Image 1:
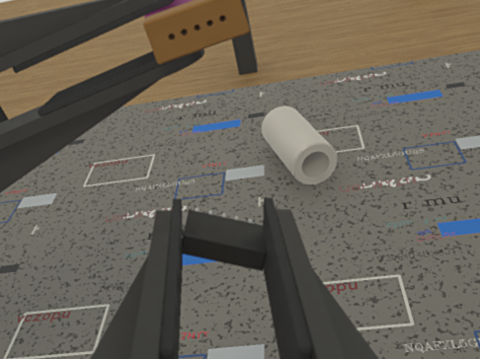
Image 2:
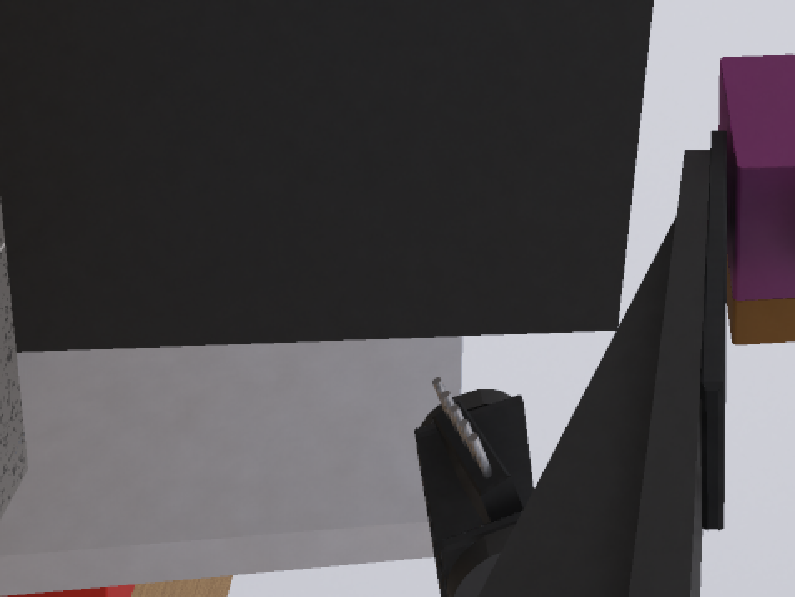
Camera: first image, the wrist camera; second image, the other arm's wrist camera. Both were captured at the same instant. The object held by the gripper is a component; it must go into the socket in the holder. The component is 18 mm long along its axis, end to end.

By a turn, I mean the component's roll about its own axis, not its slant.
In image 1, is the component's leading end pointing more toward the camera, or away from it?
Away
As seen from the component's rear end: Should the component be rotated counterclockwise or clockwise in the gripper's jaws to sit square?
Counterclockwise
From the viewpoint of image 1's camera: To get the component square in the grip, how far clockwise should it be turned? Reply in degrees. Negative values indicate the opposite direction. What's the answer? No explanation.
-12
